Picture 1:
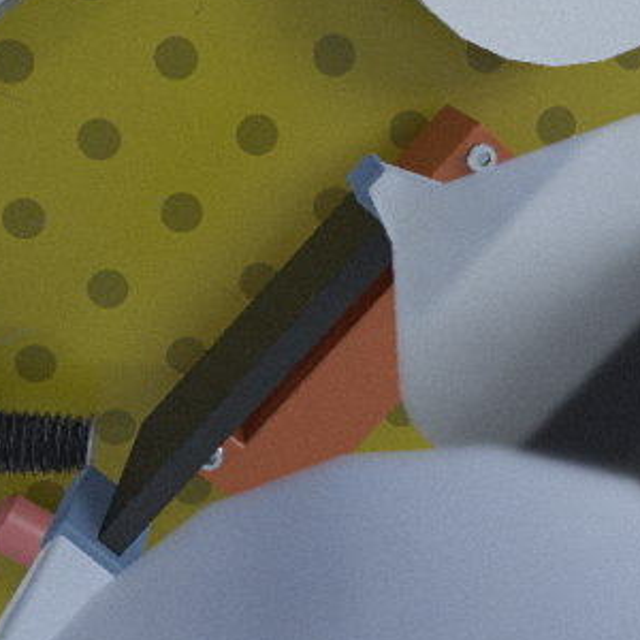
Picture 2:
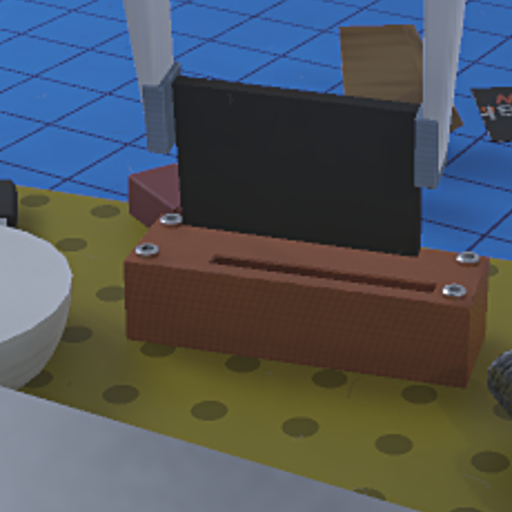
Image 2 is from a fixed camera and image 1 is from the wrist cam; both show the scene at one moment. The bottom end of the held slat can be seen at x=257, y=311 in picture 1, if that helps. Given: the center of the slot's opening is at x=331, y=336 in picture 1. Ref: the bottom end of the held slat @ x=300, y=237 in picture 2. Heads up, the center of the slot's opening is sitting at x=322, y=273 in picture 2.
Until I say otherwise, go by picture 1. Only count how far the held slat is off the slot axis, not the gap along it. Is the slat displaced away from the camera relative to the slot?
No

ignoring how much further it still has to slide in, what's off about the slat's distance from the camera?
it's too close

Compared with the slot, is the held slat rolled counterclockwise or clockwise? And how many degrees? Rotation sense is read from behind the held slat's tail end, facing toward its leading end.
0 degrees

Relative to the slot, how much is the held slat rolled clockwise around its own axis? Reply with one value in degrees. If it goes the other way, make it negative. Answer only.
0

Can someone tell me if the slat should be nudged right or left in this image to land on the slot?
It should be nudged right.

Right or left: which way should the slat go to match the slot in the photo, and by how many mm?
Right, 13.1 mm

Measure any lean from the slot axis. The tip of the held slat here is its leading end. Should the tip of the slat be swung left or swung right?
It should be swung left.

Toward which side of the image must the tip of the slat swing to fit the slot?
Left

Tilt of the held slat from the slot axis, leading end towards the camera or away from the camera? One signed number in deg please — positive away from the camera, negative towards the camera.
+7
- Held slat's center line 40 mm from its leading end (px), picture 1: x=249, y=384
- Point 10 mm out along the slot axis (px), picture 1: x=339, y=354
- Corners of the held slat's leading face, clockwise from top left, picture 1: x=361, y=179, x=378, y=195, x=158, y=437, x=141, y=422
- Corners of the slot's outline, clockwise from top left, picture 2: x=216, y=254, x=436, y=284, x=432, y=292, x=210, y=262
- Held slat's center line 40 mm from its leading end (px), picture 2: x=296, y=109
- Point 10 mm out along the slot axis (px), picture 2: x=322, y=242
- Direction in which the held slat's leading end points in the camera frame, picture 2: [0.00, 0.85, 0.53]
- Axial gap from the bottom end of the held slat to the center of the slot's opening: 23.7 mm
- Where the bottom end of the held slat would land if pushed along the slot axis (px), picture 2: x=299, y=313
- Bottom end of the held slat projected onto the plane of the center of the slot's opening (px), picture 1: x=248, y=271

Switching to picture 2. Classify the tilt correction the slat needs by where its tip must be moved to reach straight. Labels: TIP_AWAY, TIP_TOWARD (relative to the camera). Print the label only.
TIP_TOWARD

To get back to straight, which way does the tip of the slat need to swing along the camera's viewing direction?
Toward the camera

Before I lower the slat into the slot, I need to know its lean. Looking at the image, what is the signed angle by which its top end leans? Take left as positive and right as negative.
2°
